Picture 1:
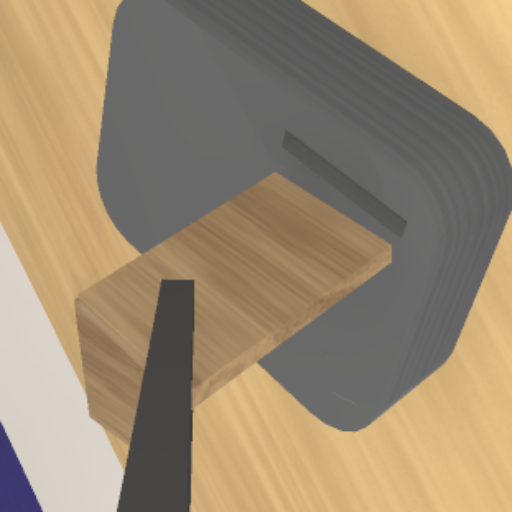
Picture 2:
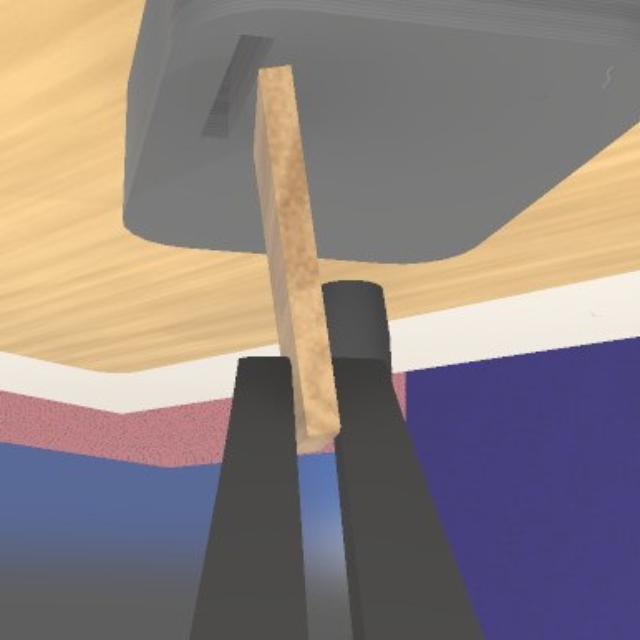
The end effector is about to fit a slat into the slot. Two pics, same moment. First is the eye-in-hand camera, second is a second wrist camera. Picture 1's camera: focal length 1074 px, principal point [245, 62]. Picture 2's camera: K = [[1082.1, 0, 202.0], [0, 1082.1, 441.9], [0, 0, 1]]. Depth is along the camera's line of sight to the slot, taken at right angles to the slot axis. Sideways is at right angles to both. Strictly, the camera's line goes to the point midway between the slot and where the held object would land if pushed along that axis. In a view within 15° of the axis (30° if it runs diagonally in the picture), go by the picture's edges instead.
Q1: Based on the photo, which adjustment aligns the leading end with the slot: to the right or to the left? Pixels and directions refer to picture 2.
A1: left

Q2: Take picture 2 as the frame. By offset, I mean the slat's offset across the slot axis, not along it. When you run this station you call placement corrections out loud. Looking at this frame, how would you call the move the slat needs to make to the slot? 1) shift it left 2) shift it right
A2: 1

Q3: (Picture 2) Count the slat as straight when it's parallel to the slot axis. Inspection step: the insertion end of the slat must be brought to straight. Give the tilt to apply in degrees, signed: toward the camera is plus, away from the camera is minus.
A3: -4°

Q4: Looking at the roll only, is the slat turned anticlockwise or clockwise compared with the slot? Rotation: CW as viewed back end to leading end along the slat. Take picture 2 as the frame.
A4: anticlockwise

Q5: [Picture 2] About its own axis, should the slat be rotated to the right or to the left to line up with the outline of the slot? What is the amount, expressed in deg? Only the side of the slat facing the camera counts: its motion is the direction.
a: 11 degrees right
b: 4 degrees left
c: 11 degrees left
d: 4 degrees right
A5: a

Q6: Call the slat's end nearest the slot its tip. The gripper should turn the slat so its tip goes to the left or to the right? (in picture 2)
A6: So the tip goes to the right.

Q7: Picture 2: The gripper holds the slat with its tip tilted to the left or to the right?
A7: The tip is tilted to the left.

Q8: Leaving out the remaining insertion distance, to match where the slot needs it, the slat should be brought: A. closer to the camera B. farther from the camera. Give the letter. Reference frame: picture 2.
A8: B

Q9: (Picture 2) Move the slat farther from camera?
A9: Yes

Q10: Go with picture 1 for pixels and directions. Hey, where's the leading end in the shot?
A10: [331, 214]

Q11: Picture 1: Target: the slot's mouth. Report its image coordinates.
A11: [341, 182]

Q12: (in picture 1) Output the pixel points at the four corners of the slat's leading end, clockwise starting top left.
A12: [276, 171], [392, 244], [392, 261], [277, 187]

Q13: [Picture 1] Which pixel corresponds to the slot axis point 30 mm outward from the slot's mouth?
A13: [207, 259]

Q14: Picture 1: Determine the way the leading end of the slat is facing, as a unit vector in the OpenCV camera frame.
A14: [0.75, -0.40, 0.52]

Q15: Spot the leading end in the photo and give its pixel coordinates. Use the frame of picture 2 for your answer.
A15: [270, 112]

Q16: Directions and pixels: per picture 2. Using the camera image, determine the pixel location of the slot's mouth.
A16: [234, 92]

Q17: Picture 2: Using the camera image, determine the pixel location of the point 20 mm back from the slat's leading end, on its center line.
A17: [291, 273]

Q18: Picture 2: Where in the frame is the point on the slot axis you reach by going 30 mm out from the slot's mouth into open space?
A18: [229, 330]

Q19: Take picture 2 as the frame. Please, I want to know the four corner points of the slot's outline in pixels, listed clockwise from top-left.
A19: [241, 34], [275, 38], [228, 139], [200, 136]

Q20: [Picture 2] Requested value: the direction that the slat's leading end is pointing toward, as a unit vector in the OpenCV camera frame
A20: [-0.13, -0.99, 0.08]

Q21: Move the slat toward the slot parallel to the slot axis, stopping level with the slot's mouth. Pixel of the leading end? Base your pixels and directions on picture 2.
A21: [270, 89]

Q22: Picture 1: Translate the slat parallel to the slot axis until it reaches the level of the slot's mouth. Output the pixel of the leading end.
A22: [343, 207]
